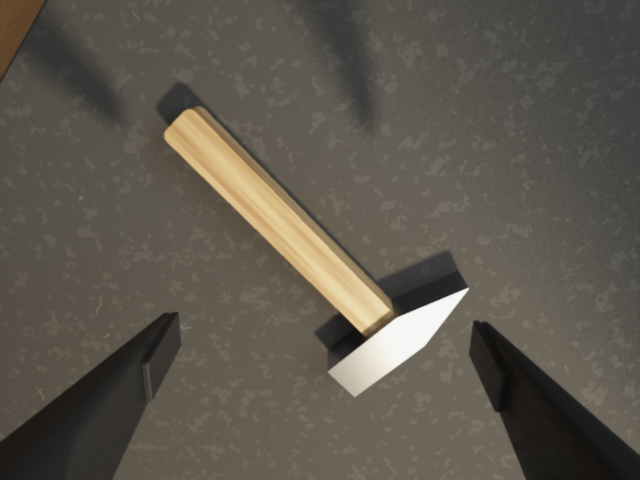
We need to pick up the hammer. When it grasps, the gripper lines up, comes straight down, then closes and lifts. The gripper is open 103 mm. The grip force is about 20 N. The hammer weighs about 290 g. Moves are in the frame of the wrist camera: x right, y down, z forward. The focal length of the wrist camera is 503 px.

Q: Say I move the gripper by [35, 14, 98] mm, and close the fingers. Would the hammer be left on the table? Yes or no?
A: No

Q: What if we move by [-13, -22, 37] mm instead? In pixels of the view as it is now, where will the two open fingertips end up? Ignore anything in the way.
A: [173, 261] and [414, 267]

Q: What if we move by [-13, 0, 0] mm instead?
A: [144, 328] and [434, 337]
